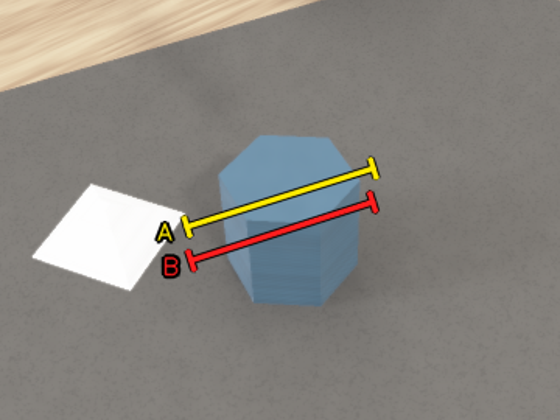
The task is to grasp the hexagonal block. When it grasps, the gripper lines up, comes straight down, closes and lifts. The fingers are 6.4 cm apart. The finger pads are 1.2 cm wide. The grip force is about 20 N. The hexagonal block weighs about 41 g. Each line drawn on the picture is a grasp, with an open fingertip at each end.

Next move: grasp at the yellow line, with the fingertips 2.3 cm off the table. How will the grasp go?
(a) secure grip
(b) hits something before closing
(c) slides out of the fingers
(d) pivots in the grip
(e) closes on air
a
